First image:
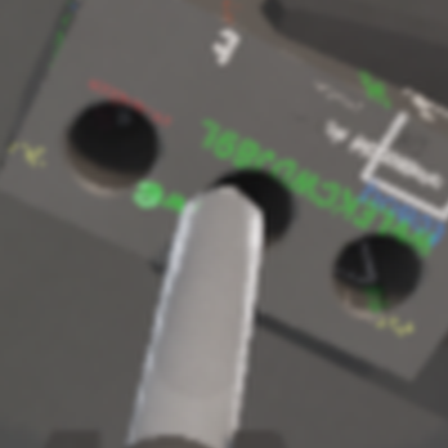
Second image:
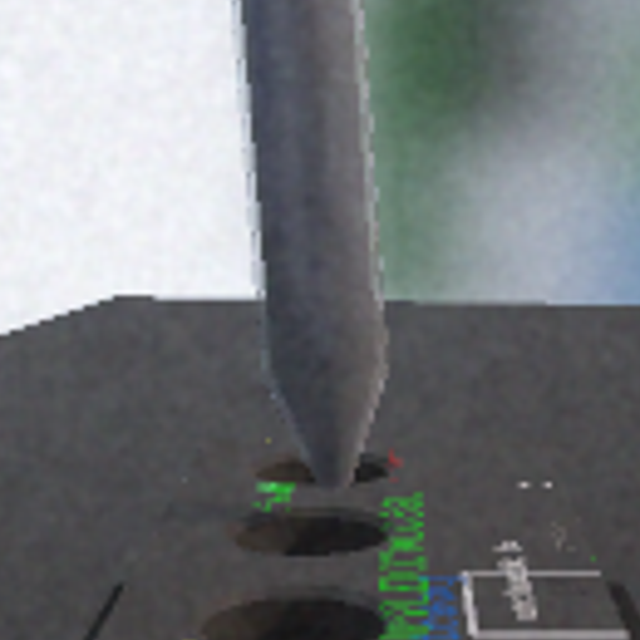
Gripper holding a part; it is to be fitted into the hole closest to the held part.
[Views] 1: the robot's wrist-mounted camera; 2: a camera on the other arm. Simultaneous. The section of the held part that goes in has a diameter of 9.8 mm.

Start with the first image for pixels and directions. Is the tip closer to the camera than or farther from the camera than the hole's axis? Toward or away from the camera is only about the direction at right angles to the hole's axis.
closer
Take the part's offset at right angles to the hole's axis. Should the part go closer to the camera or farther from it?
Farther
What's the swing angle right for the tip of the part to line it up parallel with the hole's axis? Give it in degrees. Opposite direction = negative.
-6
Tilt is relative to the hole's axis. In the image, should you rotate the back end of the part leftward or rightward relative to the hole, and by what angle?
Rightward, 6°
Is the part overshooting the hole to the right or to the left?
left
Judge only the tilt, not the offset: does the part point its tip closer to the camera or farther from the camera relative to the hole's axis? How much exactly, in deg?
closer, 1°
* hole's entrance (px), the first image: [248, 213]
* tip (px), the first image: [226, 196]
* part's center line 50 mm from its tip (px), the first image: [185, 418]
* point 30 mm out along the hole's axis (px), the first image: [258, 326]
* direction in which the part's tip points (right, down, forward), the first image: [0.11, -0.53, 0.84]
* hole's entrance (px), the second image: [310, 529]
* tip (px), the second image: [334, 486]
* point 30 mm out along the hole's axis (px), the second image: [304, 127]
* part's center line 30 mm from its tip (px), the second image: [303, 95]
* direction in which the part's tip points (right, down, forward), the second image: [0.07, 0.98, 0.19]
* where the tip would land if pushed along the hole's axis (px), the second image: [334, 514]
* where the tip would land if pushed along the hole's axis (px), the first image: [225, 189]
